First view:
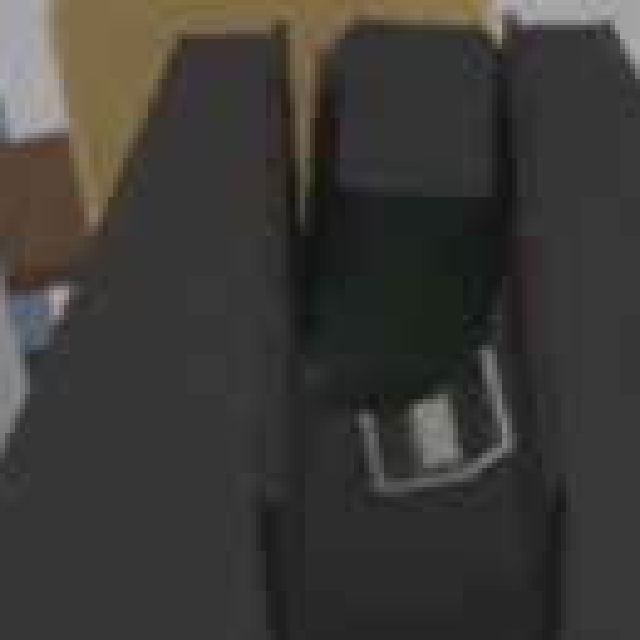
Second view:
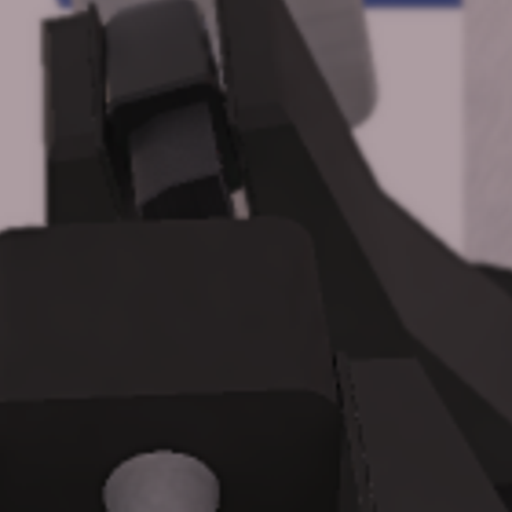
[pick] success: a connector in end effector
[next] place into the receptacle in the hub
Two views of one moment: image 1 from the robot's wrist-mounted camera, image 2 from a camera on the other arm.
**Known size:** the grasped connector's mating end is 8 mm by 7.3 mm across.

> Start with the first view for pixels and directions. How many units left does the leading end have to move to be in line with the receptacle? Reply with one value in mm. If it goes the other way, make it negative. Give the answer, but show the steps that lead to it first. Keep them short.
Leading end at (381, 350), receptacle at (432, 410)
Gap along the axis ≈ 10.0 mm
Pushed straight in, it lands at (382, 411)
Its miss has a component of 50.8 px left
Scale that way ≈ 15.81 px/mm
Offset = 50.8 / 15.81 = 3.2 mm
So: -3.2
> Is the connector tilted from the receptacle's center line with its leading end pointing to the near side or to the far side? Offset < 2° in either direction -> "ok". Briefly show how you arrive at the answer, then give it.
If it were straight, the connector would be seen about 23° from end-on
It's seen about 20° from end-on
Its tail end leans 23 - 20 = 3° to the near side, so its leading end points to the far side
So: Far side
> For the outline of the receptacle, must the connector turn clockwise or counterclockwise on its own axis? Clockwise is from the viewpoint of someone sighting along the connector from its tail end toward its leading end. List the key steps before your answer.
Across its leading end, its midline runs from (320, 346) to (443, 353)
Matched to the receptacle, that would run from (321, 359) to (441, 340)
So it's rolled about 13° clockwise
So: Counterclockwise
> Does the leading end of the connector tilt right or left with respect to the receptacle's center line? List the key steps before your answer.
Leading end at (381, 350)
30 mm back along its center line: (412, 136)
If it were straight, that would be at (380, 105)
The difference has a component of 32.8 px right
At about 20.9 px/mm, that's 32.8 / 20.9 = 1.6 mm
Its tail end leans asin(1.6 / 30) = 3° that way, so its leading end points left
So: Left
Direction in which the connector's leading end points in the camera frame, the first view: [-0.05, 0.45, 0.89]
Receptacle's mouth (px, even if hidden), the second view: (153, 304)
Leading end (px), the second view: (188, 222)
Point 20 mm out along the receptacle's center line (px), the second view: (146, 161)
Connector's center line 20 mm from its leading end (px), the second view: (170, 106)
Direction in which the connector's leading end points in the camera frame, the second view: [0.08, 0.60, -0.80]
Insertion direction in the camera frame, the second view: [0.04, 0.65, -0.76]
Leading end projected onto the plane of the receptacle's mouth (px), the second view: (194, 298)
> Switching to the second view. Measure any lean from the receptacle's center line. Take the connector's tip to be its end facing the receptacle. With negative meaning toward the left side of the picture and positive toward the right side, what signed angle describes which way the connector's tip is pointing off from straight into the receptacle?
+2°
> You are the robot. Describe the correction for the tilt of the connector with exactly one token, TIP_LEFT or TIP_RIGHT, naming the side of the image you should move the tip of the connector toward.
TIP_LEFT
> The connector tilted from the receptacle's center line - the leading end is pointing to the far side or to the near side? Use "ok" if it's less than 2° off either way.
Near side
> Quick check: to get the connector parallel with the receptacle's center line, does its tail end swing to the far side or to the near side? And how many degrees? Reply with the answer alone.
3° to the near side
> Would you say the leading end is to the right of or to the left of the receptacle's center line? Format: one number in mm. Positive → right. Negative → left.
3.2
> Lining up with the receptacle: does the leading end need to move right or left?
Left
